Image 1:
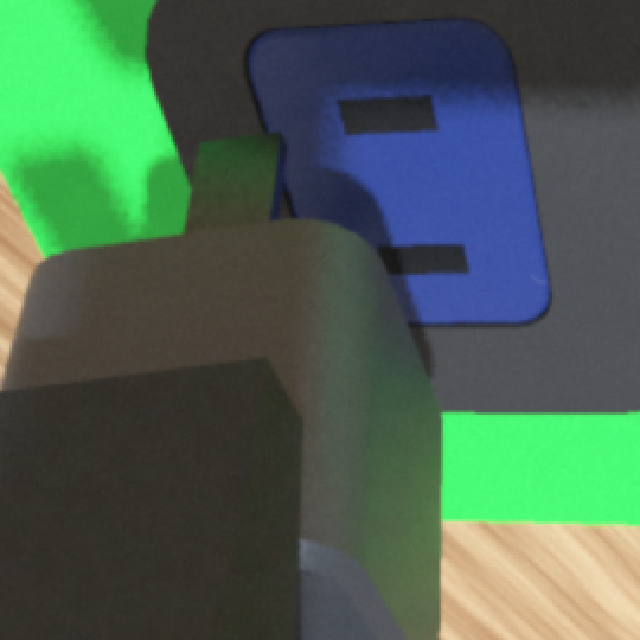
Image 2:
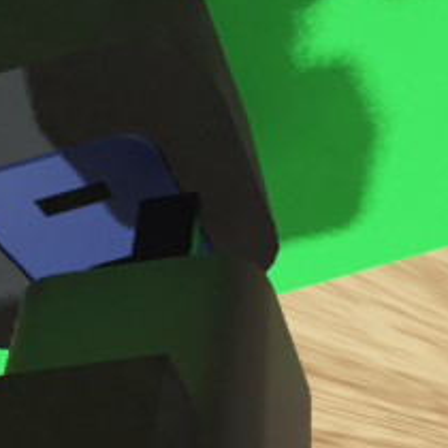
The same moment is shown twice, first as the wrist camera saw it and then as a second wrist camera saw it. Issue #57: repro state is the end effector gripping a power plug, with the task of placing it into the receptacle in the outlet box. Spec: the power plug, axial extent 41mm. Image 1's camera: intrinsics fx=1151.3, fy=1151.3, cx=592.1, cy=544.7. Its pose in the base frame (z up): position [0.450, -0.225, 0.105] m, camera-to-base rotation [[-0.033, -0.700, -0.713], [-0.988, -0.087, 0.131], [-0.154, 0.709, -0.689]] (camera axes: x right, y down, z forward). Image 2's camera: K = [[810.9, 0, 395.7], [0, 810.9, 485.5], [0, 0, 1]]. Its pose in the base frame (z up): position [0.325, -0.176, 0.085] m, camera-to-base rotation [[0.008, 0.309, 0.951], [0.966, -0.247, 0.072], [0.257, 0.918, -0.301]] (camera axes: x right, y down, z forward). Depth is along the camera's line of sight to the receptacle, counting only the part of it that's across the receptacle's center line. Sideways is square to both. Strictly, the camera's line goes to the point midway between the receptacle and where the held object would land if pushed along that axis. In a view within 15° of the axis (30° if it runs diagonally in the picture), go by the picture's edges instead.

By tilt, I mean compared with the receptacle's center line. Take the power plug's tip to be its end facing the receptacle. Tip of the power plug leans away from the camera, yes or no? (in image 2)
Yes

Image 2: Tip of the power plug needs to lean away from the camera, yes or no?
No

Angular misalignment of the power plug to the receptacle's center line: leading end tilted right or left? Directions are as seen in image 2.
Right

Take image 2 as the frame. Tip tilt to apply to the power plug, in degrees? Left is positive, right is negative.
+13°

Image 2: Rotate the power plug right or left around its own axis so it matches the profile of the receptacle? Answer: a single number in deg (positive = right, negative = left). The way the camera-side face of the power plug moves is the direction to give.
0

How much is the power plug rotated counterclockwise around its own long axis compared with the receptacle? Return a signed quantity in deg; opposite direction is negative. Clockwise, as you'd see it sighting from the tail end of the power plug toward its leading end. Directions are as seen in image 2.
0

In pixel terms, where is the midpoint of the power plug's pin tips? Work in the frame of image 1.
(275, 206)

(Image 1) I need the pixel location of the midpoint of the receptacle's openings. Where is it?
(406, 190)

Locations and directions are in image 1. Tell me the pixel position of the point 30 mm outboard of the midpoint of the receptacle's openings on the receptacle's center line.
(280, 426)

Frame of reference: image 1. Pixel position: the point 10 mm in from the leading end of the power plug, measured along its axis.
(263, 298)

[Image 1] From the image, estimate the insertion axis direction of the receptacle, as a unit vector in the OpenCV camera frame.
[0.15, -0.71, 0.69]

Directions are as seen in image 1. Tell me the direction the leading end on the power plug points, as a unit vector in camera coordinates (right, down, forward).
[-0.05, -0.85, 0.52]

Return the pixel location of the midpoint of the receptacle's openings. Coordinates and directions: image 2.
(100, 234)

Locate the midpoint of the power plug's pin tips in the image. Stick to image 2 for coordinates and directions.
(192, 244)

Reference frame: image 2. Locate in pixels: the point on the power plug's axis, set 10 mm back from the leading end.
(184, 309)

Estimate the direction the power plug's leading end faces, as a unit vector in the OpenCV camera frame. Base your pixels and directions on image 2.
[-0.05, -0.85, 0.52]

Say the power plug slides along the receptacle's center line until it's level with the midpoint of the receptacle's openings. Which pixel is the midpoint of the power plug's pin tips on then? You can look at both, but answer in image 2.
(185, 216)

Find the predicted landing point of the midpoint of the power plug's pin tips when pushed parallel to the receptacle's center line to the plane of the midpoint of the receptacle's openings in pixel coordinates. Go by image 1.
(291, 182)

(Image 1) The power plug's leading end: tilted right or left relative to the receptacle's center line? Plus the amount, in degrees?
17° left

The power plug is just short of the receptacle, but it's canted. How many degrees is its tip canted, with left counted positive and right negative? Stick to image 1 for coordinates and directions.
+17°
